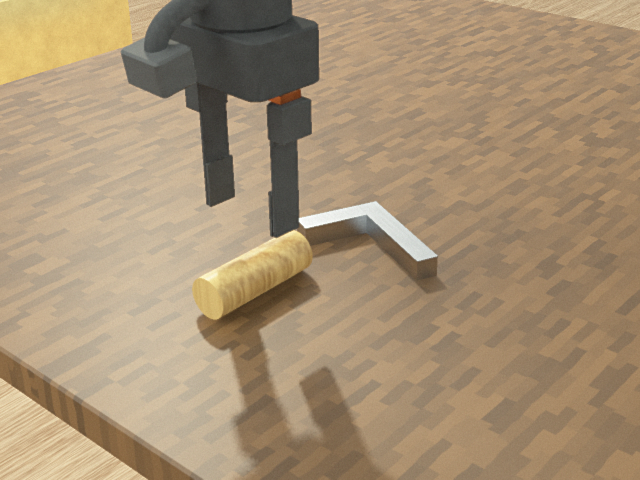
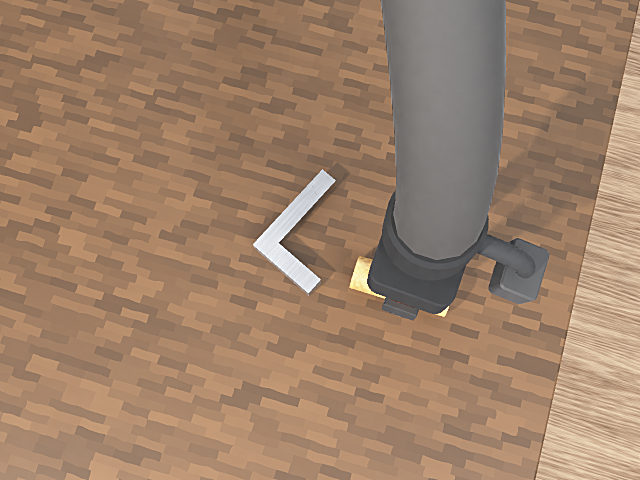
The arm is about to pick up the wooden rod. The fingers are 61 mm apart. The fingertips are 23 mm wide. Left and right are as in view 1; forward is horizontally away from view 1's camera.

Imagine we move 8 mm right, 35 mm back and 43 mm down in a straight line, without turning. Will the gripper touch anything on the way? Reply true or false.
true
